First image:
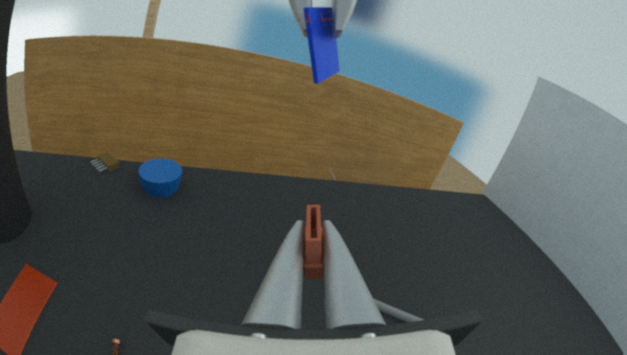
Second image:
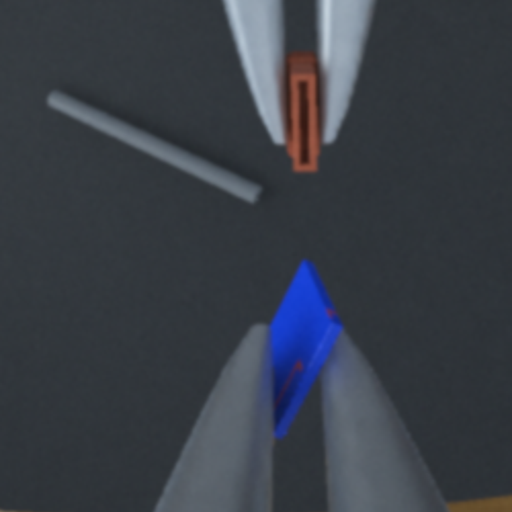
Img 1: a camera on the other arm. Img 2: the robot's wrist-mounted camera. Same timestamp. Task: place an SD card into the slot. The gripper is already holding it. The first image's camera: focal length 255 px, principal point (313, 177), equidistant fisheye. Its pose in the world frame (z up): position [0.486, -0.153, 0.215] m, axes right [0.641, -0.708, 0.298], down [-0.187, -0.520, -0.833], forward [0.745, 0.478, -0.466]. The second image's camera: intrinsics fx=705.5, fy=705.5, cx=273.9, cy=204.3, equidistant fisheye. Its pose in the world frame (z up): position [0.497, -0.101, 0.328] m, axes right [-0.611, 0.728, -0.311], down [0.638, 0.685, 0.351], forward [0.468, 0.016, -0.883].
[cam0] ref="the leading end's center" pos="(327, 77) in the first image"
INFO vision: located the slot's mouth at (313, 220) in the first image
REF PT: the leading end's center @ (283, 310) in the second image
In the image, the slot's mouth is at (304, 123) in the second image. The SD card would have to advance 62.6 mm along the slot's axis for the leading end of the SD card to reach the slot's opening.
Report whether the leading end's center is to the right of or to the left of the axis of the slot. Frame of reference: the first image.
Right

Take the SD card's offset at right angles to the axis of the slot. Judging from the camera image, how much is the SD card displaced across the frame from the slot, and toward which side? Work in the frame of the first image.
6 mm toward the right

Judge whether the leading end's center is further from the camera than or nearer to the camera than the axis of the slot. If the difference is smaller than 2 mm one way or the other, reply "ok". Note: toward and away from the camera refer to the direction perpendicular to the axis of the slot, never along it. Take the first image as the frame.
Further

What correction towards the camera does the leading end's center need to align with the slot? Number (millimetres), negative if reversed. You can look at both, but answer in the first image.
21

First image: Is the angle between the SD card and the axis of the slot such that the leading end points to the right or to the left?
Right

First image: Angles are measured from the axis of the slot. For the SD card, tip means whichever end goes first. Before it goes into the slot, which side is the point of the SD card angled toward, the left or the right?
It's angled toward the right.

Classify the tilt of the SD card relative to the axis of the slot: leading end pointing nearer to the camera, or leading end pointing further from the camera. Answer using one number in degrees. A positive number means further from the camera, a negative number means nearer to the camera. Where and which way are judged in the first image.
10

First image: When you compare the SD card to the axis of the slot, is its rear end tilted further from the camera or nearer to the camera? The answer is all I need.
Nearer

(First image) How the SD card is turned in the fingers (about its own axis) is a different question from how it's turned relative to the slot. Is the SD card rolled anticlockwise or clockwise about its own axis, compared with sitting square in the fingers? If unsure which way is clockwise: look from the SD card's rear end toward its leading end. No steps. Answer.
Clockwise

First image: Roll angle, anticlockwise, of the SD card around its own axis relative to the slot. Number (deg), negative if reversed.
-28

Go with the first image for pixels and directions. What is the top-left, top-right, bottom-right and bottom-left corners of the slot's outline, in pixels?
(310, 206), (316, 206), (316, 237), (310, 237)

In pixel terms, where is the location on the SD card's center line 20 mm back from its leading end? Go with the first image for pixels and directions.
(322, 33)

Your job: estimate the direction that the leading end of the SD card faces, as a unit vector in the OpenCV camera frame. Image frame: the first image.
[0.13, 0.81, 0.57]

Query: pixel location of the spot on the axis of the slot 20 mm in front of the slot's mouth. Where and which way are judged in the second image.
(306, 148)

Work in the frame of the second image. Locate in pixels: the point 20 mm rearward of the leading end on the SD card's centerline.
(296, 352)

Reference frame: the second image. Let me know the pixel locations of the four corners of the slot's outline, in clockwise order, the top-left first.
(298, 81), (308, 81), (310, 164), (300, 164)

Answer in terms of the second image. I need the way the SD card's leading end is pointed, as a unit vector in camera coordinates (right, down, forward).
[-0.11, -0.26, 0.96]

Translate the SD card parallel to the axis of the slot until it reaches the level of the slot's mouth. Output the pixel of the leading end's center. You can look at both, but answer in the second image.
(283, 191)

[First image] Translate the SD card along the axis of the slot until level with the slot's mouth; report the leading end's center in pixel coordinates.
(325, 198)
